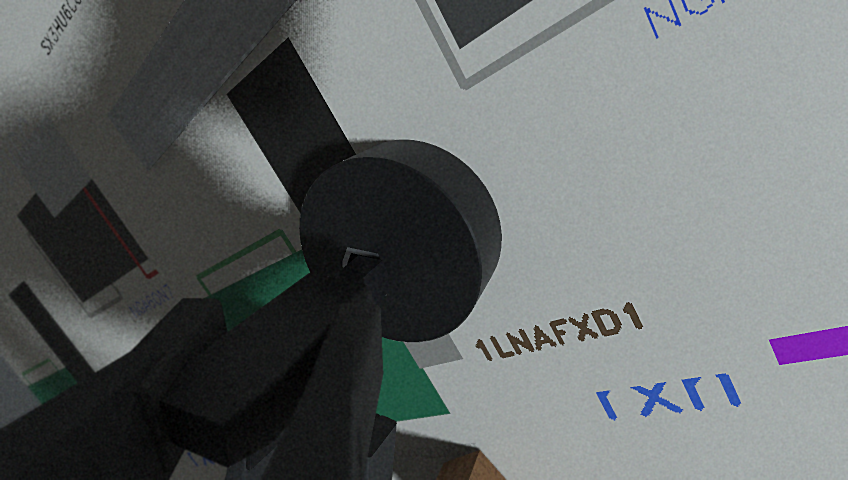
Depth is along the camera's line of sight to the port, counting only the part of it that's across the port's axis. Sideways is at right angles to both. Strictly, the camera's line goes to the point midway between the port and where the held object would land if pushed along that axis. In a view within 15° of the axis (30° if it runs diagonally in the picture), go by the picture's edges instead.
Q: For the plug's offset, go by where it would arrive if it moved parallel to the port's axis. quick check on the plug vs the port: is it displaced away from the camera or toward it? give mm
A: toward the camera, 3 mm

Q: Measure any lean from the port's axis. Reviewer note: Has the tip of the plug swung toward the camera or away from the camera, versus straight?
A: The tip has swung 3° away from the camera.

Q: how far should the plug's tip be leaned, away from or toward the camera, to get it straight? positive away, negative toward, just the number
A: -3°

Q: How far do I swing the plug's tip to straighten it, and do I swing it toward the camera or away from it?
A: 3°, toward the camera
